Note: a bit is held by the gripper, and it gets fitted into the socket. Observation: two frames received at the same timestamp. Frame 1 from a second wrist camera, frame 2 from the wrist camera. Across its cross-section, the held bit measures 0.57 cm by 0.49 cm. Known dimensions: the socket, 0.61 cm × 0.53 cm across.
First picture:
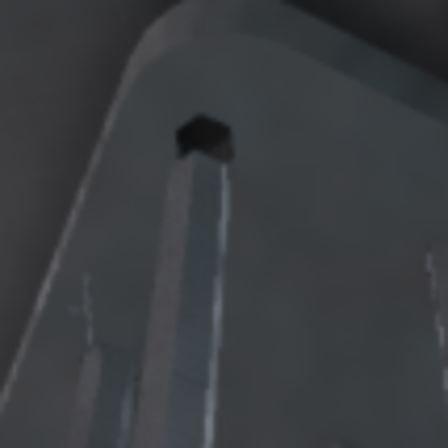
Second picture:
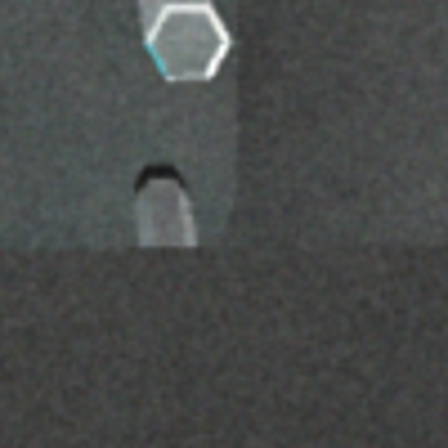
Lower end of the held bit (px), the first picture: (200, 180)
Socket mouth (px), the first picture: (205, 145)
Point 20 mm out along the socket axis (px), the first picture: (195, 234)
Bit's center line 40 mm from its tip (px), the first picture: (177, 402)
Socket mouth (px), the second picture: (159, 186)
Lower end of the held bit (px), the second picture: (162, 201)
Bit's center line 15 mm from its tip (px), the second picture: (166, 235)
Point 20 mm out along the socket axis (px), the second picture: (165, 228)
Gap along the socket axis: 0.0082 m
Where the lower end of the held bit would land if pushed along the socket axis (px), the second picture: (160, 185)
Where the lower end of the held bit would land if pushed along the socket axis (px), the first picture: (203, 145)
